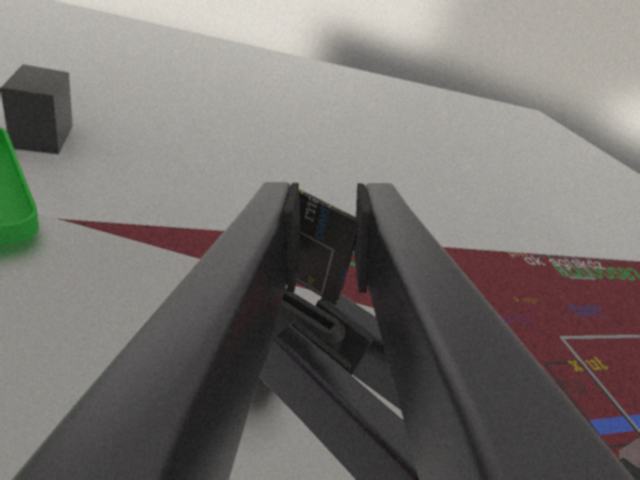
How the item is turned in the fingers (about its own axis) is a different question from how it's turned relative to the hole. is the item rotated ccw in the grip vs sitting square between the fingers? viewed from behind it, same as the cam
no

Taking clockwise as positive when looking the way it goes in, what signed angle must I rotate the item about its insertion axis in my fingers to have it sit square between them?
-32.8°
